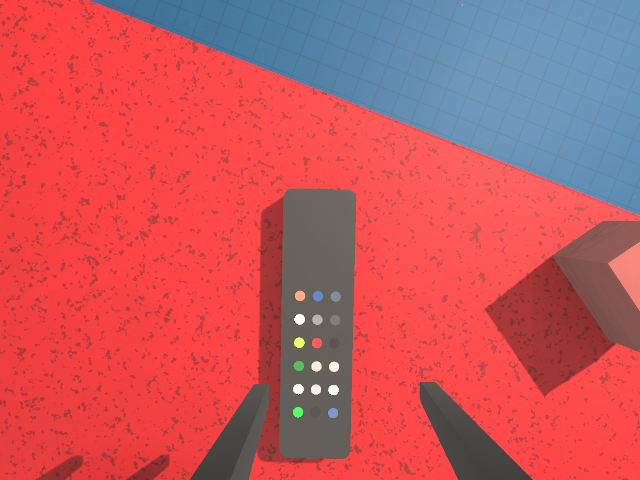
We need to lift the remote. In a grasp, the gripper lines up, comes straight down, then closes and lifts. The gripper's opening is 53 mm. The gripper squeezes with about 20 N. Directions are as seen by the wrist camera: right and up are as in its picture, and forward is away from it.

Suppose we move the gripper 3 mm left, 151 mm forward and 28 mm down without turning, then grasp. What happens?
A finger hits the remote on the way in.

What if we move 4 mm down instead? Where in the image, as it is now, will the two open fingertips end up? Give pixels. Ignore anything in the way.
(269, 403) and (419, 401)

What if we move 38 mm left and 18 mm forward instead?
(177, 375) and (311, 373)

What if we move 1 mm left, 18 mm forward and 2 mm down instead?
(271, 380) and (404, 378)

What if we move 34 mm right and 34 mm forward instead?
(357, 363) and (480, 362)
